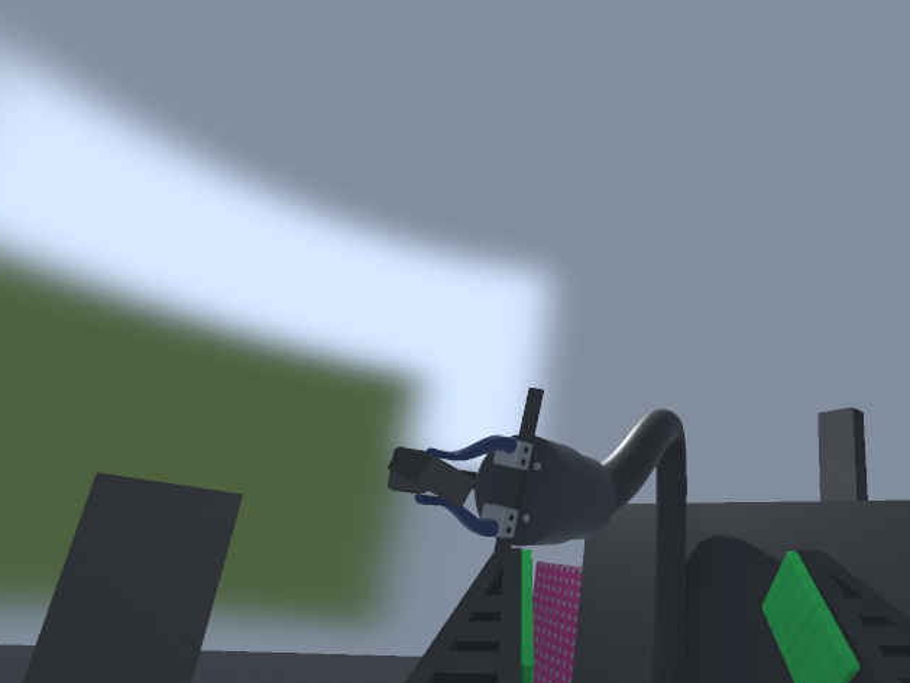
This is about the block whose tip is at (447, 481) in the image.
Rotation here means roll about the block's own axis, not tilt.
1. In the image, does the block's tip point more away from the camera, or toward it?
toward

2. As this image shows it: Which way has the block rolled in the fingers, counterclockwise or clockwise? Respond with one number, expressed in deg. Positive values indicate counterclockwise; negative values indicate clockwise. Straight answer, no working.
-18
